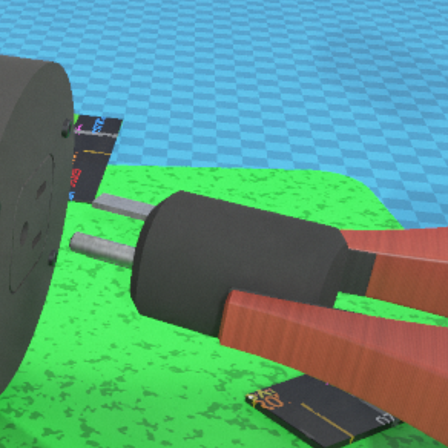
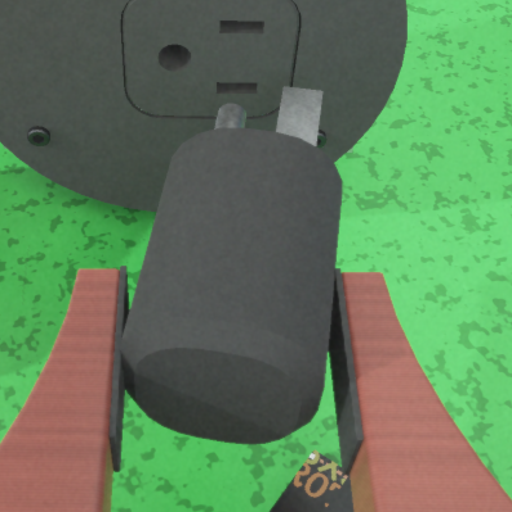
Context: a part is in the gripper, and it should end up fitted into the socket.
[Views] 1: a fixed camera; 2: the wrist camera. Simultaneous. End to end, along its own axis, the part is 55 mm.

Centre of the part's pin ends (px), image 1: (83, 232)
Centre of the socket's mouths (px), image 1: (32, 223)
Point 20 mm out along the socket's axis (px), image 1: (119, 240)
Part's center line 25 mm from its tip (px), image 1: (188, 260)
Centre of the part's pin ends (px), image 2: (267, 116)
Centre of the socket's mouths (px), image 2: (209, 58)
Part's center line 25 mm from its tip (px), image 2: (247, 227)
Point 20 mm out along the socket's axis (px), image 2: (210, 139)
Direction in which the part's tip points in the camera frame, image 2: [0.19, -0.78, 0.60]
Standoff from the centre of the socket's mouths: 10 mm
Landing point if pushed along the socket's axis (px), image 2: (264, 79)
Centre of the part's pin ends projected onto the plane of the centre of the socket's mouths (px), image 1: (43, 224)
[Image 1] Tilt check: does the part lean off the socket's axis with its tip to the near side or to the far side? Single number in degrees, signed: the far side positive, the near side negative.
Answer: 9
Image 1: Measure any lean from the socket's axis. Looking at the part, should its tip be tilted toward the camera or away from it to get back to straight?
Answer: toward
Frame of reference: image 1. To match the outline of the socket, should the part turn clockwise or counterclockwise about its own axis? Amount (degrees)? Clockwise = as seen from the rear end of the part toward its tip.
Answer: 0 degrees
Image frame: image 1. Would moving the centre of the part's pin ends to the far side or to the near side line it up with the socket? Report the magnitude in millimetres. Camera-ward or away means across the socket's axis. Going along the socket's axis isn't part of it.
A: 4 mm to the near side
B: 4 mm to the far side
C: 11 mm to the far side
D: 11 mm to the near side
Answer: D
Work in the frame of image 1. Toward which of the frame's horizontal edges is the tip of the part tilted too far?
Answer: Toward the top edge
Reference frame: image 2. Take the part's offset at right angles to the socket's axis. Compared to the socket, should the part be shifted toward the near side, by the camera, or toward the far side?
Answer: Toward the near side, 5 mm.
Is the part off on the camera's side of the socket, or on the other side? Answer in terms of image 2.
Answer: the other side
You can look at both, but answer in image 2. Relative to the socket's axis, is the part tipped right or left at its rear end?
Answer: Left
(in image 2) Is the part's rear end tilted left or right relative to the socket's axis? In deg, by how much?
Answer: 10 degrees left
